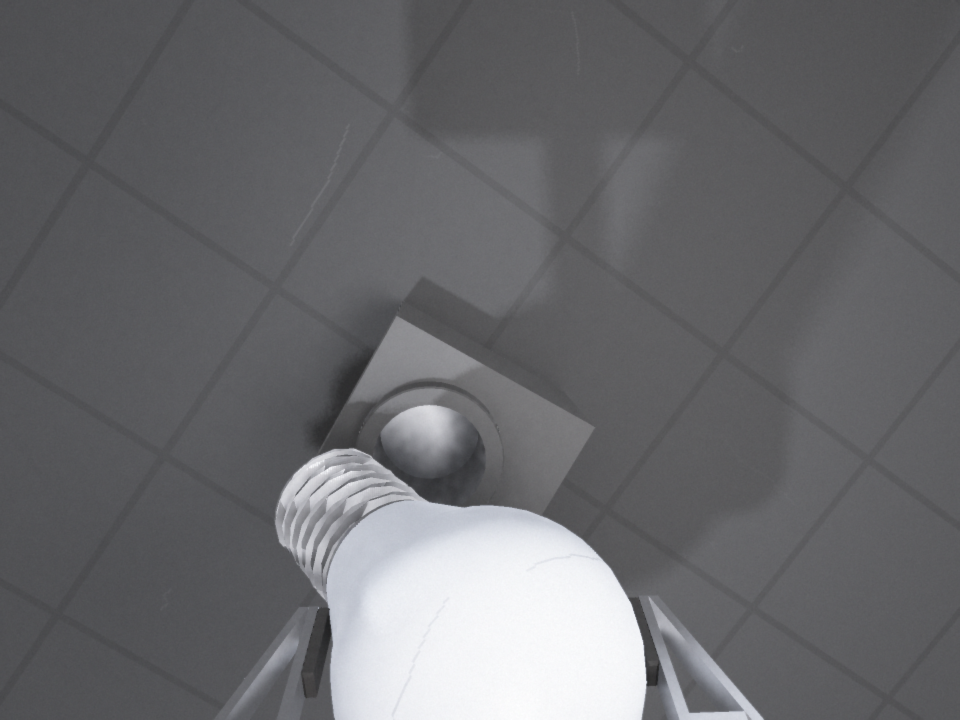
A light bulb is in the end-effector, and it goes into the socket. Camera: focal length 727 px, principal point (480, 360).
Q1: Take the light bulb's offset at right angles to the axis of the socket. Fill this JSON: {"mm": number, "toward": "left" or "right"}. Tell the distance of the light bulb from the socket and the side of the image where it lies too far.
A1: {"mm": 19.4, "toward": "left"}
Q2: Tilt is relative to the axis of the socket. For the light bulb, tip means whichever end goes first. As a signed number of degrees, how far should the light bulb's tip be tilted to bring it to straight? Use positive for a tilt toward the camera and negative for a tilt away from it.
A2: -4°
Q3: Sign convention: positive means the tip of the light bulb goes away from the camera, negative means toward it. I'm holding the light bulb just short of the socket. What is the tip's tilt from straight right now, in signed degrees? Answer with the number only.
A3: -4
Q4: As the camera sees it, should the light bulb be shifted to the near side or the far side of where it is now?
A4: the near side
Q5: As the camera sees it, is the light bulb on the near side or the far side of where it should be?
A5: the far side
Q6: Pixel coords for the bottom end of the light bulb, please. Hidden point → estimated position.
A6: (331, 503)
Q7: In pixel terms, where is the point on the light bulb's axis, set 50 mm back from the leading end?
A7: (468, 642)
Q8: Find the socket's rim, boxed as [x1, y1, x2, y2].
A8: [373, 405, 485, 513]
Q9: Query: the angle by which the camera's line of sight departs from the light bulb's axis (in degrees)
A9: 38 degrees
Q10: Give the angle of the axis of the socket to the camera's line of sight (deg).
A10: 17 degrees
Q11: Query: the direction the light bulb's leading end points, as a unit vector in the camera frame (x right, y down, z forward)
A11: [-0.59, -0.29, 0.76]
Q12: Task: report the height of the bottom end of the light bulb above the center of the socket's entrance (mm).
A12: 16.9 mm
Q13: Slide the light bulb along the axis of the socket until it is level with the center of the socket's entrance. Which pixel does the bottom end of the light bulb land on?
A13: (340, 477)
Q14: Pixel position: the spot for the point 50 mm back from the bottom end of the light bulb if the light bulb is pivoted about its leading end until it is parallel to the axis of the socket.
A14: (284, 628)
